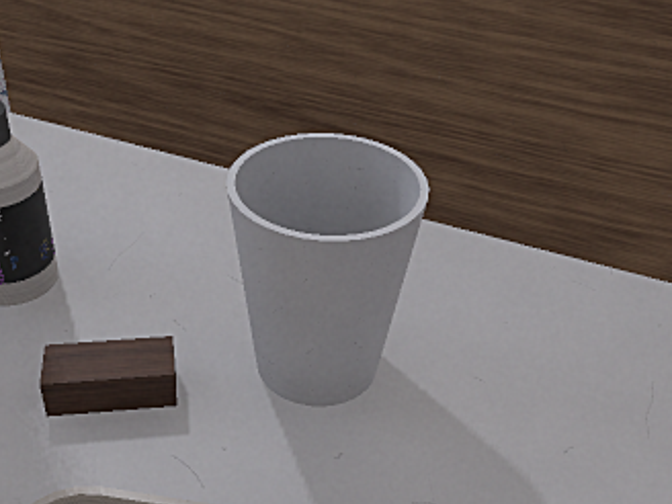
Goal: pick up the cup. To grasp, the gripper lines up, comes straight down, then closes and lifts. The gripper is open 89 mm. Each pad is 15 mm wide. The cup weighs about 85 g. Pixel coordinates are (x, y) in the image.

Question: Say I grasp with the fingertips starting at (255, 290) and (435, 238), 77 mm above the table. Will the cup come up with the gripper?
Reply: Yes
